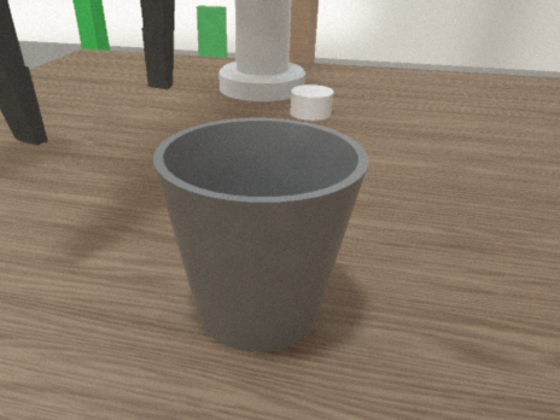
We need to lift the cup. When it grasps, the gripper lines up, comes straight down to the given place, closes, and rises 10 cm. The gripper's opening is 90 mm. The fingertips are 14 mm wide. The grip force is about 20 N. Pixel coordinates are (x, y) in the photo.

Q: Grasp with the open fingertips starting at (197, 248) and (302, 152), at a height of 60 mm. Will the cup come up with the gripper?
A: Yes.
